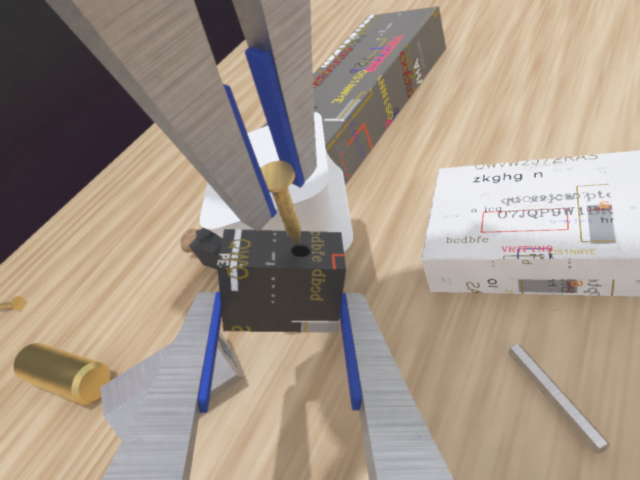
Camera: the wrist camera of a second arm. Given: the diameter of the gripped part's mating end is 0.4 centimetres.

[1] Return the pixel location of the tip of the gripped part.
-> (298, 243)

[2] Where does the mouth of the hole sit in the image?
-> (300, 250)

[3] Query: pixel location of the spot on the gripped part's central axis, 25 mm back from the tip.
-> (276, 181)

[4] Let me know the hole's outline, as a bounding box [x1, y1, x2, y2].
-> [291, 244, 309, 256]

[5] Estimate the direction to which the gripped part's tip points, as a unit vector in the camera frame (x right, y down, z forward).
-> [0.16, 0.57, 0.80]

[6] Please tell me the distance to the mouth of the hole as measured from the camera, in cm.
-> 12.6 cm

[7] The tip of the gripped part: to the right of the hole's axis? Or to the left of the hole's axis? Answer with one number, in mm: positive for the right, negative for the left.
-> -0.8

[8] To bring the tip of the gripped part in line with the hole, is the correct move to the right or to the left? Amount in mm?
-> Right, 0.8 mm

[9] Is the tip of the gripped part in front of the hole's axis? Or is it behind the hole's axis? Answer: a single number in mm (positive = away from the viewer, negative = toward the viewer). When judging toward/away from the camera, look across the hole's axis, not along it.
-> 2.6

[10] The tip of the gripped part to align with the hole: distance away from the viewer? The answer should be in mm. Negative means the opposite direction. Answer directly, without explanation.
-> -2.6

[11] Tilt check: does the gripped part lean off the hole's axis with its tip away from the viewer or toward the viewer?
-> Away

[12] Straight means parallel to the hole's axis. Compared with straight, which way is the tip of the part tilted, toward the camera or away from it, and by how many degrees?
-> Away from the camera, 16°

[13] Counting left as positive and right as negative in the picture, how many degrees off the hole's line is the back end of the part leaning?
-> 13°

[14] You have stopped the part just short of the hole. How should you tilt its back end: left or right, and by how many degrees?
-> Right, 13°
